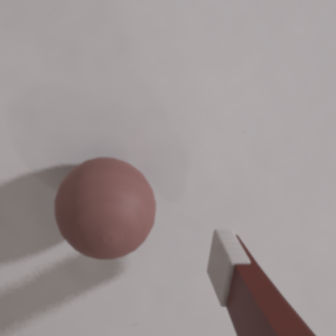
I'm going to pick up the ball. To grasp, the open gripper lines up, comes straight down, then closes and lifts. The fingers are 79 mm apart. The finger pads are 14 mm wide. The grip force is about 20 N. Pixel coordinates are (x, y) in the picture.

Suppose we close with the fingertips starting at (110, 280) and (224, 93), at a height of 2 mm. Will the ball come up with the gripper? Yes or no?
No
